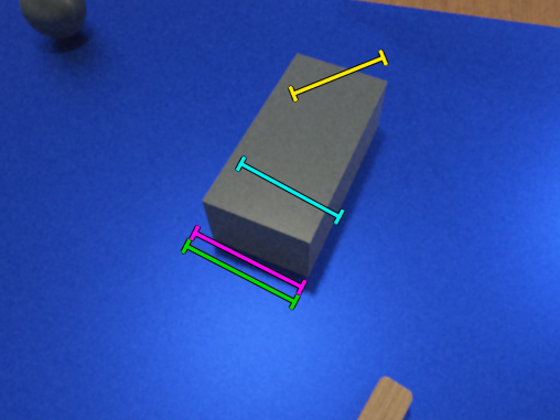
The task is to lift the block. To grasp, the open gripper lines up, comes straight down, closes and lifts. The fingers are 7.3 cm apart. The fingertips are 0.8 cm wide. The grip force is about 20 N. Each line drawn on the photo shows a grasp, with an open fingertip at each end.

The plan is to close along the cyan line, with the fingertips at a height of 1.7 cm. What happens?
It's held firmly, and lifts cleanly.
